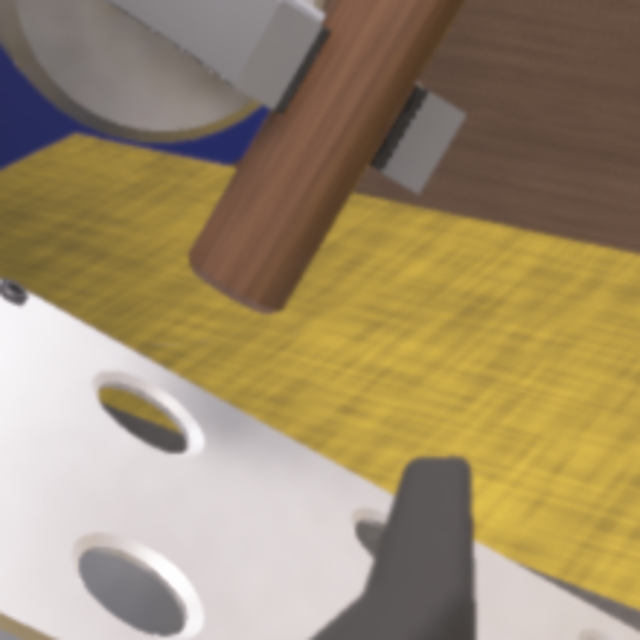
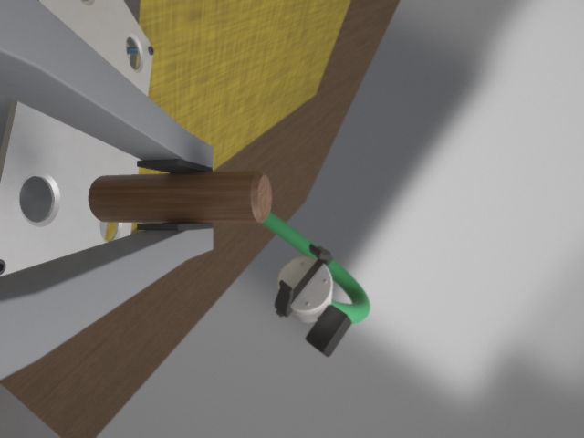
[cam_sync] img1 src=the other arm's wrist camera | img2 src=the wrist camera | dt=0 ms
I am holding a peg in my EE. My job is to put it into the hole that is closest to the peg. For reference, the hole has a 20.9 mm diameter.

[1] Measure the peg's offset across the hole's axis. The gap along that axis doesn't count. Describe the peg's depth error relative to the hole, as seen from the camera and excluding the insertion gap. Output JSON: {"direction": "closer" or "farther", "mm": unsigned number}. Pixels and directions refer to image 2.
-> {"direction": "closer", "mm": 1.8}
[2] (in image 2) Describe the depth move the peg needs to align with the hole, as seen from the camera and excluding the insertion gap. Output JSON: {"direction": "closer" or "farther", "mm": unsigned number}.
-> {"direction": "farther", "mm": 1.8}
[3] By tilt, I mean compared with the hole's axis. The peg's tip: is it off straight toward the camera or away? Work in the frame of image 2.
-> Away, by 12°.
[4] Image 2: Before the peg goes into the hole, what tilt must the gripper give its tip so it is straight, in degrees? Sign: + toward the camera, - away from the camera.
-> +12°
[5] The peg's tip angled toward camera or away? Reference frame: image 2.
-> away
